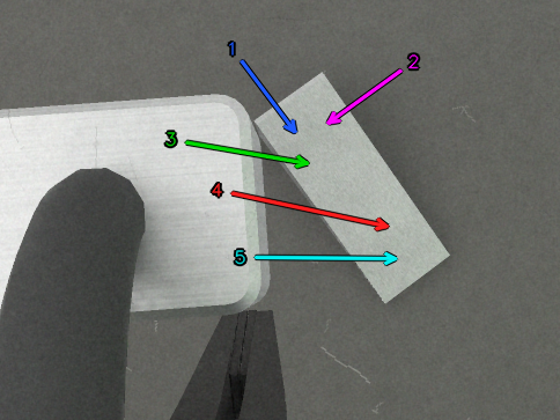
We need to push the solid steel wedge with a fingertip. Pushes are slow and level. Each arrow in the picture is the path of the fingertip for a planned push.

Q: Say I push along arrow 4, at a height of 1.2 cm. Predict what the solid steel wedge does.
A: It slides, and turns counterclockwise by about 20° (seen from above).
